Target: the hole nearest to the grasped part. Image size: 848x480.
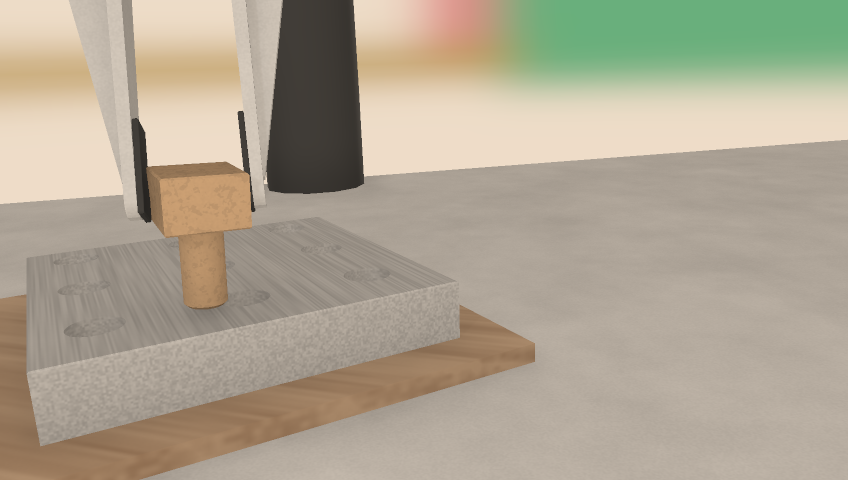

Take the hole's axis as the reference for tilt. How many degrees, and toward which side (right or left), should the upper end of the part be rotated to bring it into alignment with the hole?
2.1° to the left

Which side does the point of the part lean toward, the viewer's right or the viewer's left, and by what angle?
The viewer's left, 2.1°

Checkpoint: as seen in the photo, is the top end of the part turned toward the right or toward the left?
right

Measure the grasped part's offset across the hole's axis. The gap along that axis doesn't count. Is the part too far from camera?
No

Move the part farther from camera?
Yes

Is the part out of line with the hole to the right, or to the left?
left
